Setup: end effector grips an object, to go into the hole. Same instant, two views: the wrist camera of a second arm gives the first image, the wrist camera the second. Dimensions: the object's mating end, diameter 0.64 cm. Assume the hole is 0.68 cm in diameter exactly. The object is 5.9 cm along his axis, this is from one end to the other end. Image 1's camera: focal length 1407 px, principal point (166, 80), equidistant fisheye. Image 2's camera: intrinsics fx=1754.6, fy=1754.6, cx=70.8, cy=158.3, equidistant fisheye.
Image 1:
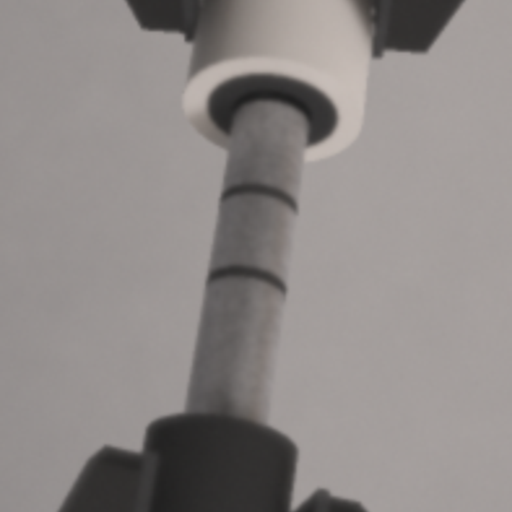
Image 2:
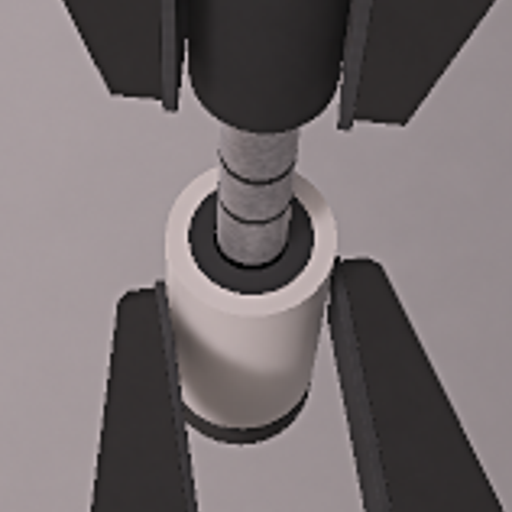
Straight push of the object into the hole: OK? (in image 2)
Yes. It's lined up and straight, so slide it straight in.
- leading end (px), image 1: (272, 114)
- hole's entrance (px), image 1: (272, 112)
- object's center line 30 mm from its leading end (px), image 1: (221, 443)
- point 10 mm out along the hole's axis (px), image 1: (257, 213)
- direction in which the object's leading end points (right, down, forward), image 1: [0.16, -0.80, 0.58]
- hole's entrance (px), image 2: (251, 236)
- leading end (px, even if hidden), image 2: (251, 236)
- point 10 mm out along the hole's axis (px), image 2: (255, 187)
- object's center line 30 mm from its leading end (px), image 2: (264, 66)
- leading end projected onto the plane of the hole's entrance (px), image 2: (251, 237)
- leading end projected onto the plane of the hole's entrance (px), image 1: (272, 112)
